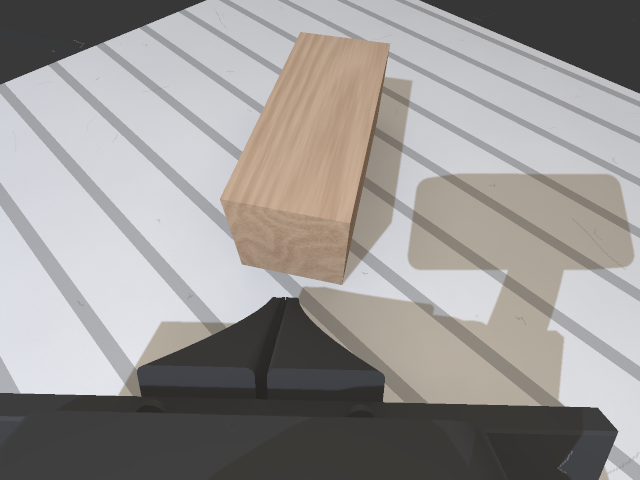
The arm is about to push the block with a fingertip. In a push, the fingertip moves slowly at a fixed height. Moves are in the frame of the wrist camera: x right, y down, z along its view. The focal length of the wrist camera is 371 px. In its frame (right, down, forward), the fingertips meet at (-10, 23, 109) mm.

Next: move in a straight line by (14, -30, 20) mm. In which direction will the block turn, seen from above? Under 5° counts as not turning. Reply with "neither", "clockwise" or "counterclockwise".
counterclockwise
